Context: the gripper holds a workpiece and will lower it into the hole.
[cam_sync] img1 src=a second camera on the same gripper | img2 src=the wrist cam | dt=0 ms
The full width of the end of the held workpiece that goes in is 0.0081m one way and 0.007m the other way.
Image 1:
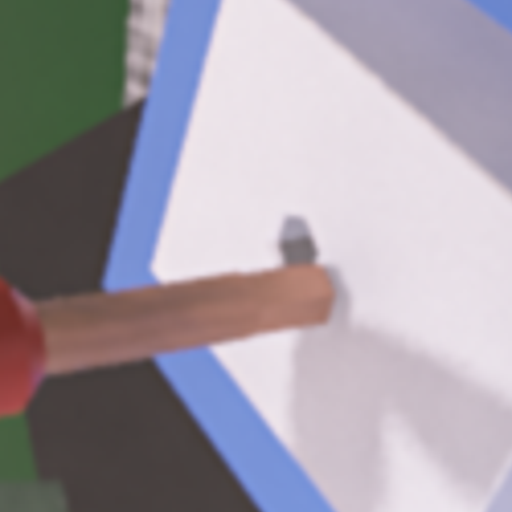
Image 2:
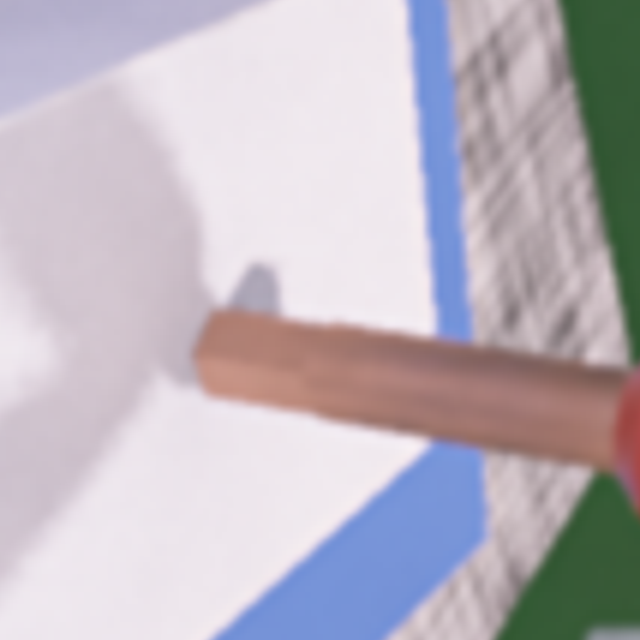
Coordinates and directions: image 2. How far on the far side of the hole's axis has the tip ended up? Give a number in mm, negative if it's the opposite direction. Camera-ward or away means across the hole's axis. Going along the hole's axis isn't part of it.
-7
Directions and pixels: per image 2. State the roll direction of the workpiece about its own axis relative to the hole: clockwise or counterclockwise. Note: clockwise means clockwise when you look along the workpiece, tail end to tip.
counterclockwise
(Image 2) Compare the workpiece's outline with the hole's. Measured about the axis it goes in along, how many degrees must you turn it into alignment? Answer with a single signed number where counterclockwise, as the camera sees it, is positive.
-7 degrees
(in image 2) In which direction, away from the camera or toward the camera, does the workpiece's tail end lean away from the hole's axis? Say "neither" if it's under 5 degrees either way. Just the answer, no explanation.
neither
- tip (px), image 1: (318, 292)
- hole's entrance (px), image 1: (291, 247)
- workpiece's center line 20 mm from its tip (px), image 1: (160, 318)
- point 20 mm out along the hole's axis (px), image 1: (142, 274)
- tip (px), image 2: (218, 351)
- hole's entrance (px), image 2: (262, 310)
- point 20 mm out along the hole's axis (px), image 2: (477, 352)
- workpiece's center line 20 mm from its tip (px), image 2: (447, 390)
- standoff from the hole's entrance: 1 mm
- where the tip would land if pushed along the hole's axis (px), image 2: (202, 348)
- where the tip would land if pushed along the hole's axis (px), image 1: (328, 290)
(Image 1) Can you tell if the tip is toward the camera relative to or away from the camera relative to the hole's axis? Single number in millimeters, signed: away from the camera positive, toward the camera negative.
-6
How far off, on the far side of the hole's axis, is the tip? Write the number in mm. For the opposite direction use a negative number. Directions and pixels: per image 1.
-6
